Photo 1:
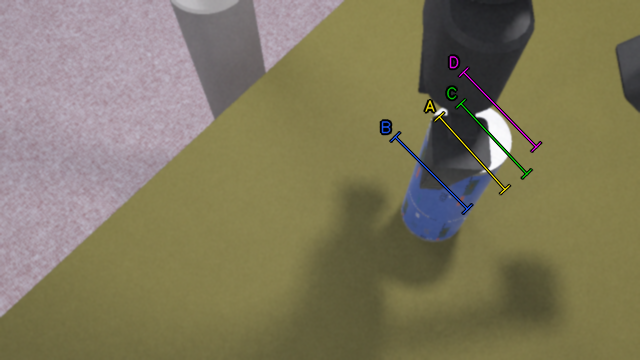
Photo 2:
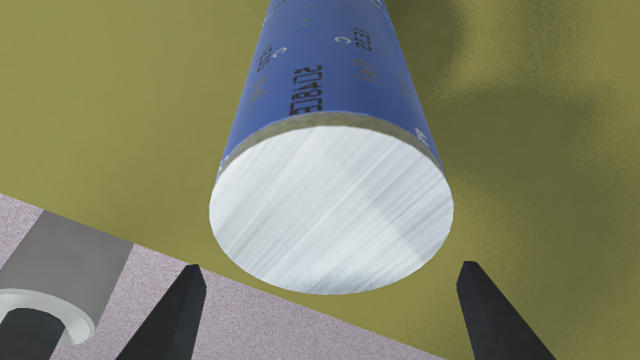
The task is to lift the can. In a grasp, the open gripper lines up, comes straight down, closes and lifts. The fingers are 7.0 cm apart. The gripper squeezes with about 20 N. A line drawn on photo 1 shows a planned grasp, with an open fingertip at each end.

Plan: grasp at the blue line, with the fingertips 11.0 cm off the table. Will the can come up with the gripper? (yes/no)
no
